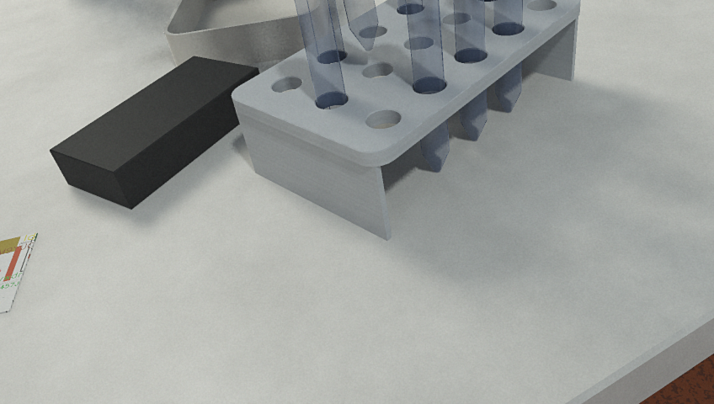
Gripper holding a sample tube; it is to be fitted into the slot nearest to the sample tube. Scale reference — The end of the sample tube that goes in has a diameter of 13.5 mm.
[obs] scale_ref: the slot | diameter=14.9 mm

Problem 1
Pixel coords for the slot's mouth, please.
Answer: (377,69)
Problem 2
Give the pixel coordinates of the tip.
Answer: (368,49)
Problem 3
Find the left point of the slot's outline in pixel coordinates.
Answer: (362,72)
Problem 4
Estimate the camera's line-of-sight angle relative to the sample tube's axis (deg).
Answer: 64°
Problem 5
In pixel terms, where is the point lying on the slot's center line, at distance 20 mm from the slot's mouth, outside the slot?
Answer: (371,30)
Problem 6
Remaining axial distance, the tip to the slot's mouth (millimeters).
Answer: 10.5 mm
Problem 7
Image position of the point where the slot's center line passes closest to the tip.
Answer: (374,49)
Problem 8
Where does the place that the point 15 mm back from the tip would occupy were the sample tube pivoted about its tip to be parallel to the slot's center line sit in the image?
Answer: (364,18)
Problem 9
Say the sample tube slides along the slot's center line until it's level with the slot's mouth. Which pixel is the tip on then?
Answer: (372,69)
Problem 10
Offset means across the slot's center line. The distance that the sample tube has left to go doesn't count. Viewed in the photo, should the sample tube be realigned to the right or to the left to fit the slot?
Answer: Right
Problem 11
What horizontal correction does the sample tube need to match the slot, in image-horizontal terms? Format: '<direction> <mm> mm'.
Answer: right 2.6 mm
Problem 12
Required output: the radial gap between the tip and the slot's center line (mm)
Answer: 3.0 mm
